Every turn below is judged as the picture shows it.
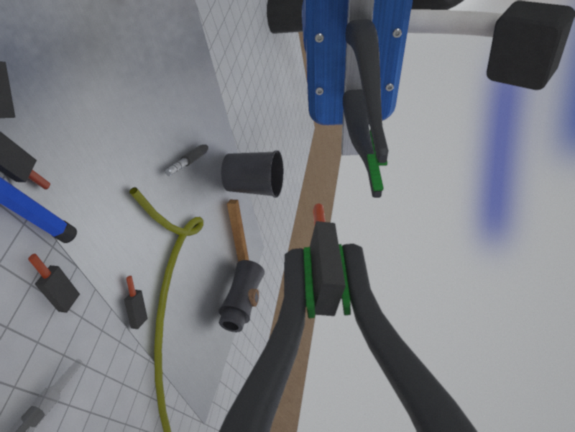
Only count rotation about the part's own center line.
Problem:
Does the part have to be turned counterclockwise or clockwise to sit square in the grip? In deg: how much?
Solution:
Counterclockwise, 15°
